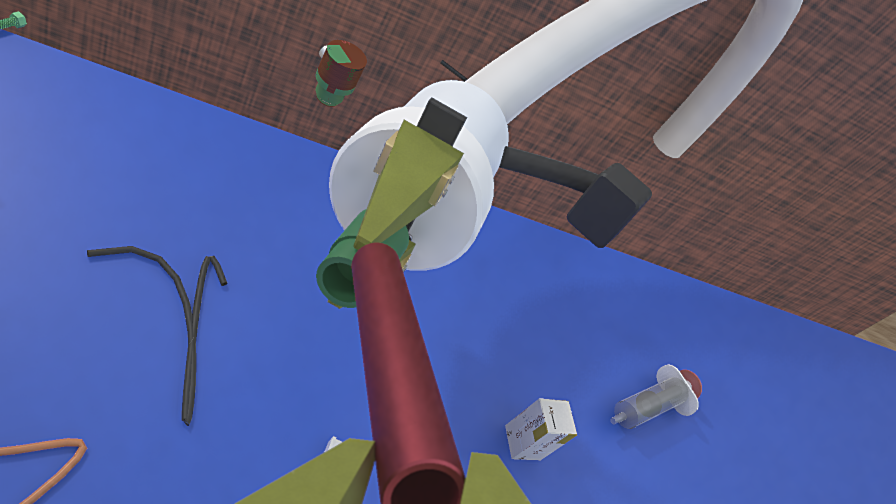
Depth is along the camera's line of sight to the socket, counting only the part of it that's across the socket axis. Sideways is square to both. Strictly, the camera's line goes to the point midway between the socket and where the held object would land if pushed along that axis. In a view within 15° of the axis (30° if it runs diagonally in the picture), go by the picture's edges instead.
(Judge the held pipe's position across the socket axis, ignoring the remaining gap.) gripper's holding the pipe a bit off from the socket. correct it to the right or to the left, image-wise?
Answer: to the left
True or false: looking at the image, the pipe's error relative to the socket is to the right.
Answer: True
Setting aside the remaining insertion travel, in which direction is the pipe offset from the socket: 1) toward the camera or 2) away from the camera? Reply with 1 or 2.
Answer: 1
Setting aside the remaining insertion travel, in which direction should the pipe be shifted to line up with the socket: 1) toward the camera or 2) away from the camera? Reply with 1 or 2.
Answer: 2
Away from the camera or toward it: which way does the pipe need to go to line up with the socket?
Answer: away
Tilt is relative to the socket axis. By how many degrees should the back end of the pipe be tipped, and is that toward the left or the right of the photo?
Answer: 16°, toward the left.
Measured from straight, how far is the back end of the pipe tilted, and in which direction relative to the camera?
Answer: 22°, toward the camera
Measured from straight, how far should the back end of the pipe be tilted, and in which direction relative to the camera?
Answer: 22°, away from the camera
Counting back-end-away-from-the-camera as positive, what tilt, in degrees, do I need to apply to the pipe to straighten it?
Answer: 22 degrees
